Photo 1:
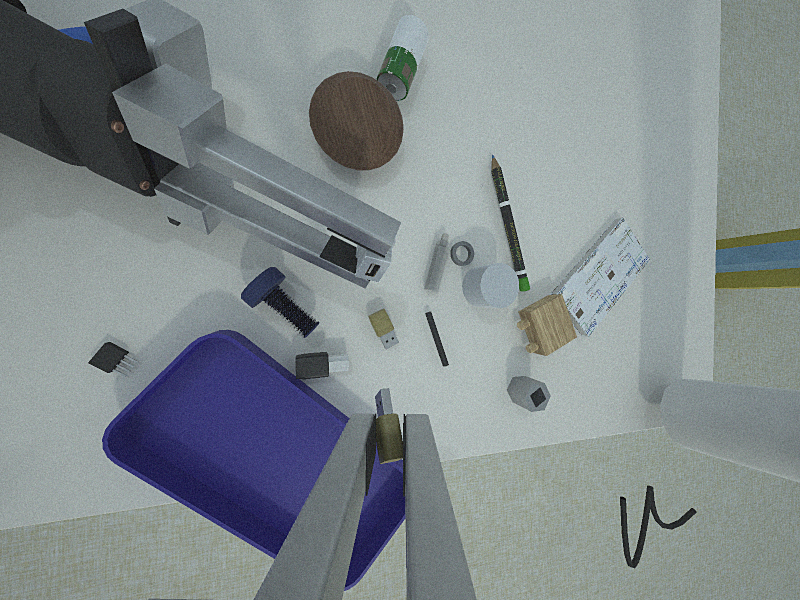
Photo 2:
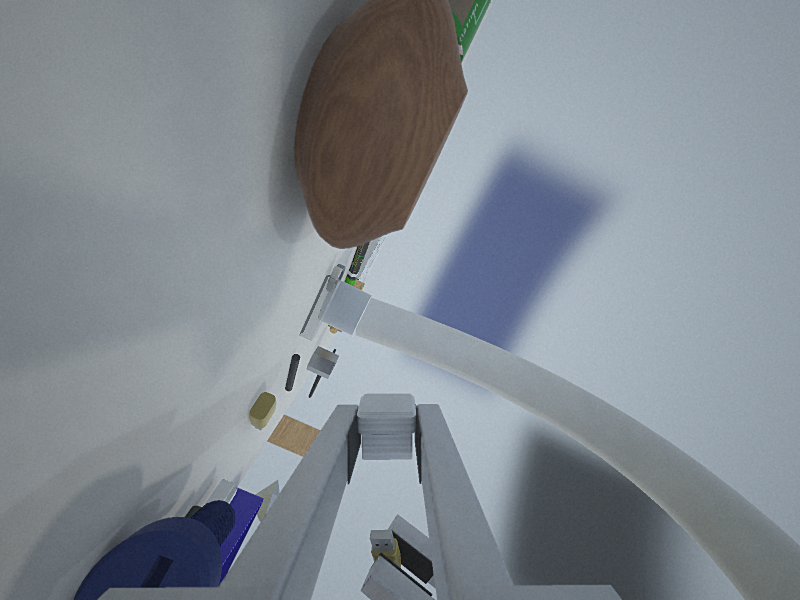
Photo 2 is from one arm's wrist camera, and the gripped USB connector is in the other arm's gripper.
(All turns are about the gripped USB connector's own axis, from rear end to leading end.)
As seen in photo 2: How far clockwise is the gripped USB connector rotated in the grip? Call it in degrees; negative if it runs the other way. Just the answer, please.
-17
